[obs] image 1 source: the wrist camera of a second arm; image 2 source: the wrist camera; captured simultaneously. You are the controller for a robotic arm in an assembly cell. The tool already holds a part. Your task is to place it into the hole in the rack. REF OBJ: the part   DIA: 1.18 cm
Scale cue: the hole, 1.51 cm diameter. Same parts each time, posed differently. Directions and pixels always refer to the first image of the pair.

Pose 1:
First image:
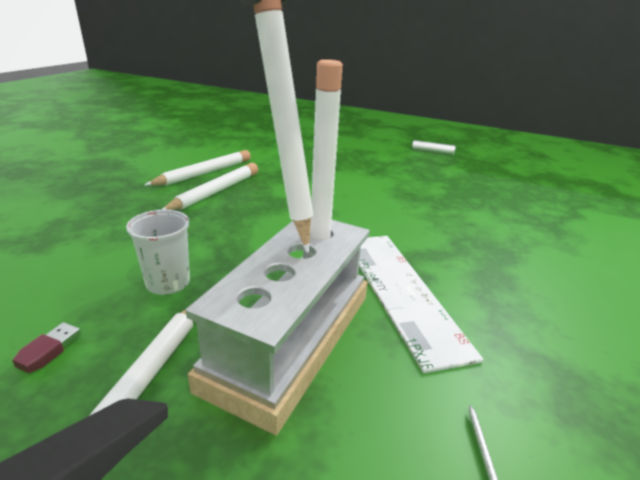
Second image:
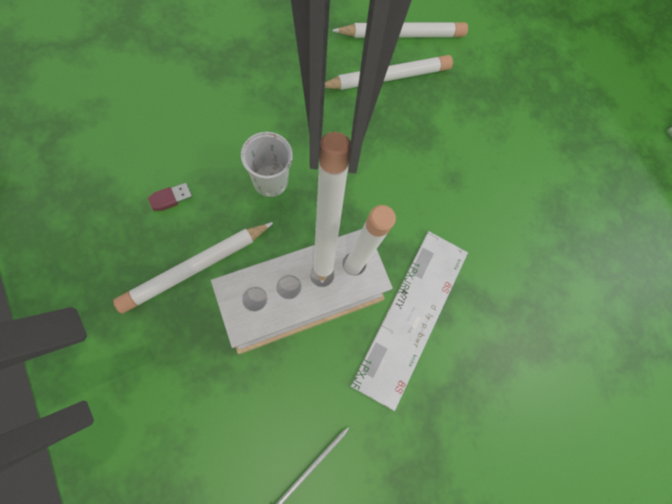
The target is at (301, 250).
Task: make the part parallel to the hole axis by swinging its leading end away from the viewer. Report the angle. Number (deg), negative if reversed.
+10
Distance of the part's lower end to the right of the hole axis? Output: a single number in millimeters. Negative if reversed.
+3
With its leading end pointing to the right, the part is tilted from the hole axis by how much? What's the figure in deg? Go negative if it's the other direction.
+11
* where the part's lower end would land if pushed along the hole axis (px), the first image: (307, 254)
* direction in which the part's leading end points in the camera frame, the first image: [0.14, 0.92, 0.36]

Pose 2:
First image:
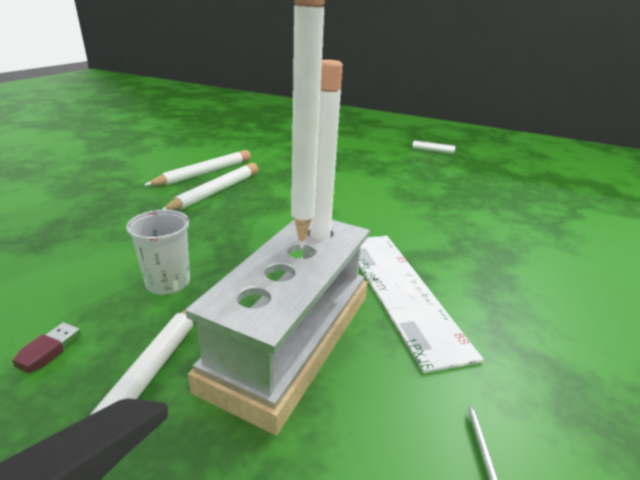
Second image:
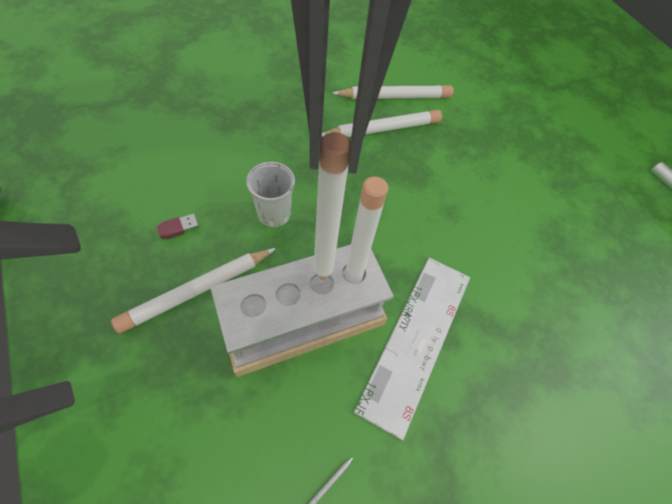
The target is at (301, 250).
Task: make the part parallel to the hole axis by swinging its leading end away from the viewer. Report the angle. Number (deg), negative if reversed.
0
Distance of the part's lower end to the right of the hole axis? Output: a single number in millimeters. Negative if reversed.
0
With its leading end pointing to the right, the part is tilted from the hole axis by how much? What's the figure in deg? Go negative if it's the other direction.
0
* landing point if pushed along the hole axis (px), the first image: (301, 250)
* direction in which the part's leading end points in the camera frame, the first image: [-0.05, 0.86, 0.51]

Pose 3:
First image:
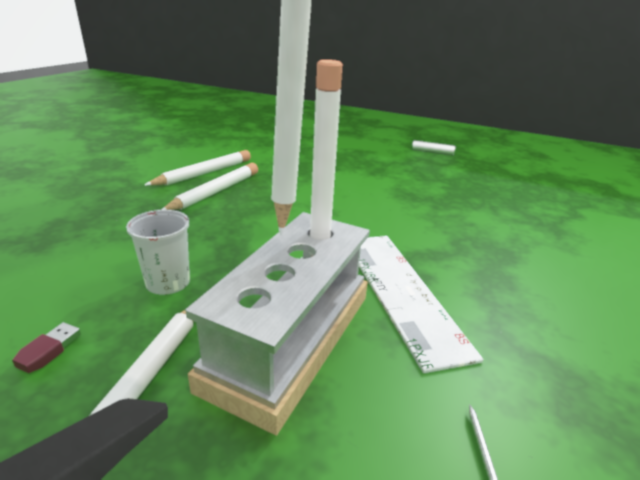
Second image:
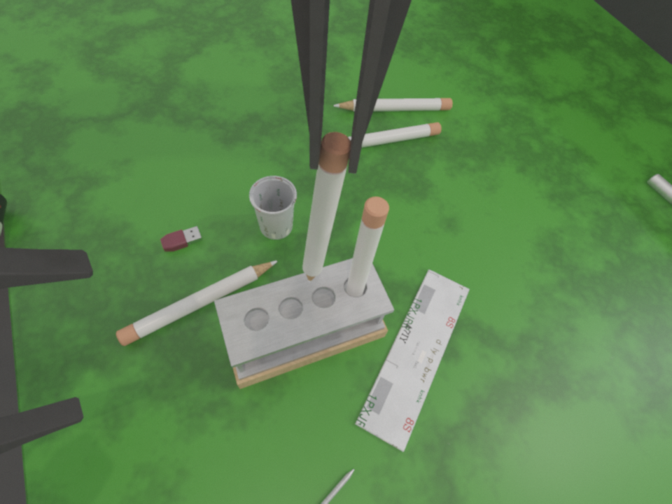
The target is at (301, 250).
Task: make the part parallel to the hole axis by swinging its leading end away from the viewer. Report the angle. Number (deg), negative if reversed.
+2
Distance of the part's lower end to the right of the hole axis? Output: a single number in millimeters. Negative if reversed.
-11
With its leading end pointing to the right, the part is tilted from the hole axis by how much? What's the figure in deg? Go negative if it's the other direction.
-3
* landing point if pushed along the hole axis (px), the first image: (281, 252)
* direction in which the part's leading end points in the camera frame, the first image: [-0.10, 0.88, 0.47]
